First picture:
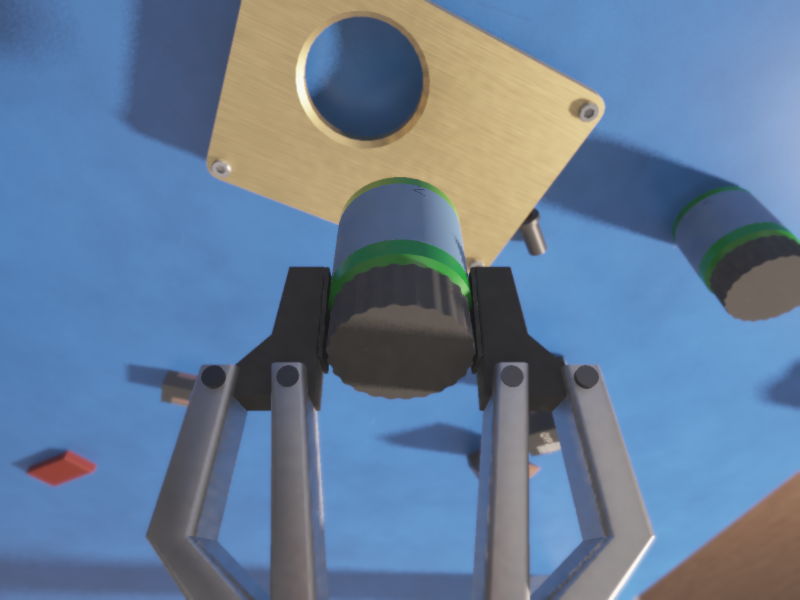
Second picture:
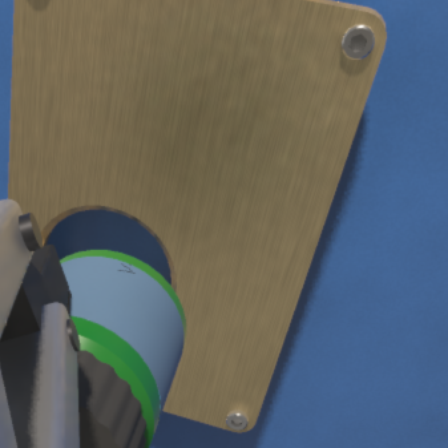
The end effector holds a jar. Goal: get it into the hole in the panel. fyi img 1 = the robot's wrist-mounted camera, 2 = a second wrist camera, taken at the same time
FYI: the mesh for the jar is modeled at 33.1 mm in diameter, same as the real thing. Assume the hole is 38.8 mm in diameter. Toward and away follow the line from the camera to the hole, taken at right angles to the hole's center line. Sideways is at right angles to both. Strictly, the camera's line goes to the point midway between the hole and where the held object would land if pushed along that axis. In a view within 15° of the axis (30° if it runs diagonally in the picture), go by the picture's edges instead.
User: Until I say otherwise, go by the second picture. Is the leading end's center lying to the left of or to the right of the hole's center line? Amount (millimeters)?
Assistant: 6.9 mm right
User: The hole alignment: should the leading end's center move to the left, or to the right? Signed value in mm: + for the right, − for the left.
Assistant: -6.9
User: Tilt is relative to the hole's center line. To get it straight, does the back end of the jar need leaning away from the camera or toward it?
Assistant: Away from the camera
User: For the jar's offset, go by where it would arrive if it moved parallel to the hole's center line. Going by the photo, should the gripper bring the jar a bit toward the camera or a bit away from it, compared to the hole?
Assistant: A bit away from the camera, 23.3 mm.
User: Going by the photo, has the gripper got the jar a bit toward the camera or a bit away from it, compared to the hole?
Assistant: A bit toward the camera, 23.3 mm.
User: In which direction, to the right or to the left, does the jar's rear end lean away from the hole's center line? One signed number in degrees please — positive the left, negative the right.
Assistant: -1
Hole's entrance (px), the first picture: [363, 85]
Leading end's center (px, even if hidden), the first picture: [399, 225]
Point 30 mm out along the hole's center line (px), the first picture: [357, 124]
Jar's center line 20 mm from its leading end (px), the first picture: [399, 273]
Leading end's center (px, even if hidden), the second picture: [110, 319]
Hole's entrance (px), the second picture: [102, 277]
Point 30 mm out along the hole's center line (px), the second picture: [66, 333]
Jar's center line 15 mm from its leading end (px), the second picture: [90, 357]
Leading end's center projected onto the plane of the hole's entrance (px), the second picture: [164, 227]
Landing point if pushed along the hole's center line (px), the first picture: [399, 149]
